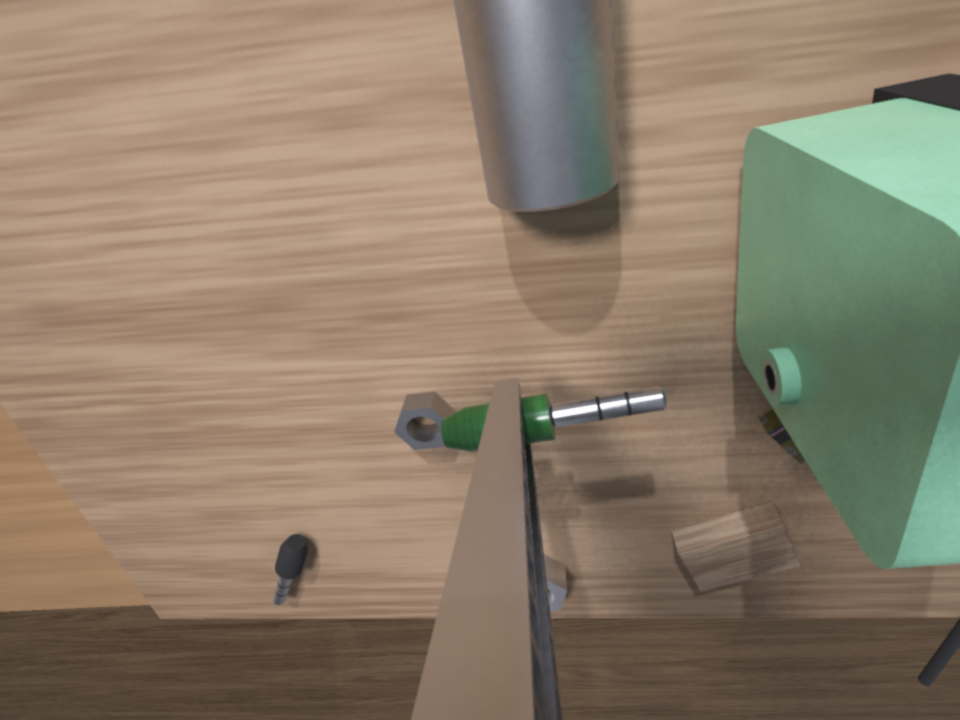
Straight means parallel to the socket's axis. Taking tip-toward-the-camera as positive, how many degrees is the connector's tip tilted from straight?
2 degrees

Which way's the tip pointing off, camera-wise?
Toward the camera.

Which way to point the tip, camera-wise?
Away from the camera.

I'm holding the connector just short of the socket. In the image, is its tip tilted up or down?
Up

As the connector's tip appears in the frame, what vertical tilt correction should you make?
Tip tilted down

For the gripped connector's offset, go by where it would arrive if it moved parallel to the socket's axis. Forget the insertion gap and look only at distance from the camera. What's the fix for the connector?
Move it away from the camera.

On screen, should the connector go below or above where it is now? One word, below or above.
above

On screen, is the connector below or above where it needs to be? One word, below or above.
below

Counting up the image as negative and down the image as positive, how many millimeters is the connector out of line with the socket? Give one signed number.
+2 mm
